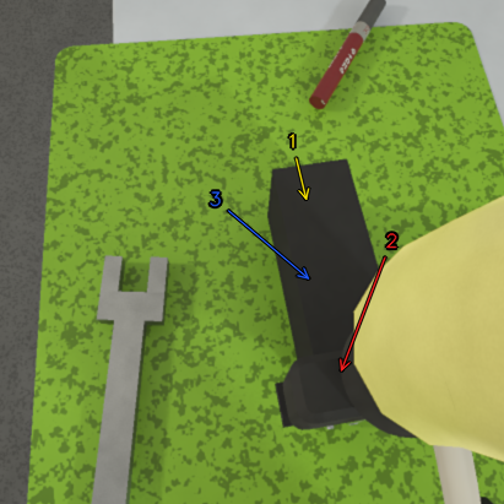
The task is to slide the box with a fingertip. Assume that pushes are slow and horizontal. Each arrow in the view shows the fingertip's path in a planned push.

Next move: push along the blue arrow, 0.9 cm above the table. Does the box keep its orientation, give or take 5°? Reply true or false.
false
